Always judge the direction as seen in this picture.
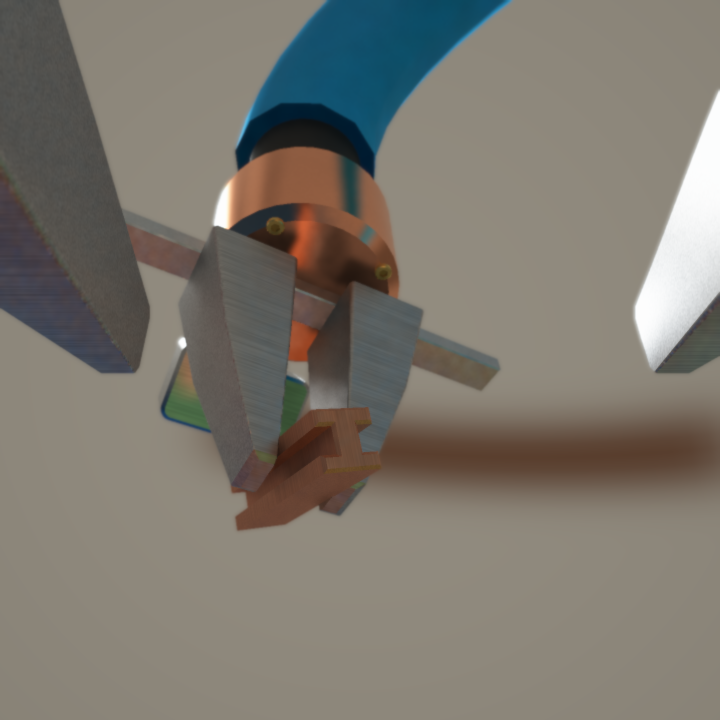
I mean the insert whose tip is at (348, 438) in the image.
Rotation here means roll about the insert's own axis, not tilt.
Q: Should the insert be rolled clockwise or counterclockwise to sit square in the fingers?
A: clockwise

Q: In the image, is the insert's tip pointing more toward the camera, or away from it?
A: toward
